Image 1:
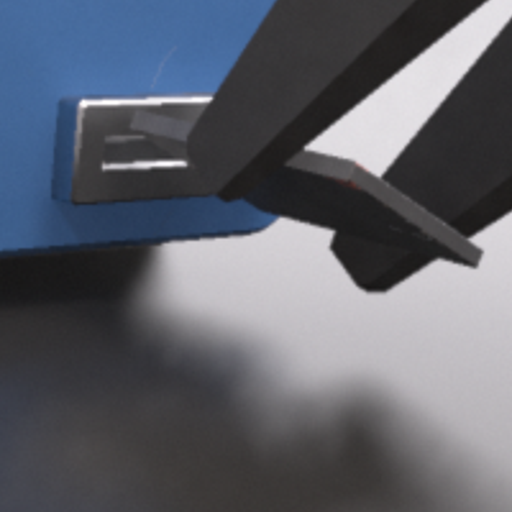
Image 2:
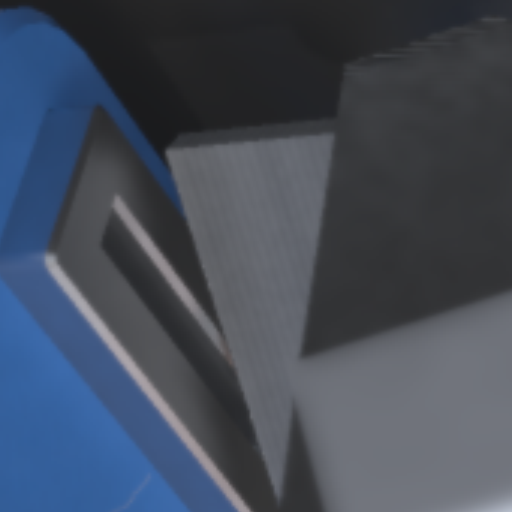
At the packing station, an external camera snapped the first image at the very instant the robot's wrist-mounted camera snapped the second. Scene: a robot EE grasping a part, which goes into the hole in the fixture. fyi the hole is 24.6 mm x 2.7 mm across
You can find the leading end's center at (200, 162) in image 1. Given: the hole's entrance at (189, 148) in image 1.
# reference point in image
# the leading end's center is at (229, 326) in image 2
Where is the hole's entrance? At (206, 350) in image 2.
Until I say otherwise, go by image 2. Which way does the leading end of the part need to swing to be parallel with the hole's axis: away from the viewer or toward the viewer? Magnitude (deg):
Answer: 0°

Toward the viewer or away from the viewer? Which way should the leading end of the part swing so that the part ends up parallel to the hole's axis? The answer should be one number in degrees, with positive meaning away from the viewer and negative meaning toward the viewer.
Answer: 0

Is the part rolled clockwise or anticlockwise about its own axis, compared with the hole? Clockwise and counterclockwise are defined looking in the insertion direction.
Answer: Clockwise

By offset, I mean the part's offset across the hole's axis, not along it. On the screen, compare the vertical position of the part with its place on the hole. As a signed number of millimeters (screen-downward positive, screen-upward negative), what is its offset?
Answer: -1.3 mm

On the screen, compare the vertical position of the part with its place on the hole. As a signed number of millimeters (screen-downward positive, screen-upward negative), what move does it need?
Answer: +1.3 mm

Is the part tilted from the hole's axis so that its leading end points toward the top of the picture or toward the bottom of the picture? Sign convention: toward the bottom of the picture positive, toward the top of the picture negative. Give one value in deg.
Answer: 0

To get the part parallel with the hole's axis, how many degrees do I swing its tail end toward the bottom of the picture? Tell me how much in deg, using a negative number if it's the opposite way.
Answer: 0
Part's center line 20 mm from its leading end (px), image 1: (332, 195)
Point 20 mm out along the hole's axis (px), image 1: (320, 180)
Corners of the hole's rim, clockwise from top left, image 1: (107, 140), (268, 133), (266, 156), (105, 165)
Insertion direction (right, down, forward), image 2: [-0.84, 0.15, 0.52]
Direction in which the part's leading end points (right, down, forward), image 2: [-0.84, 0.15, 0.52]
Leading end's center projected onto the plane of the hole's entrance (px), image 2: (207, 327)
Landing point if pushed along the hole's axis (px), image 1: (191, 160)
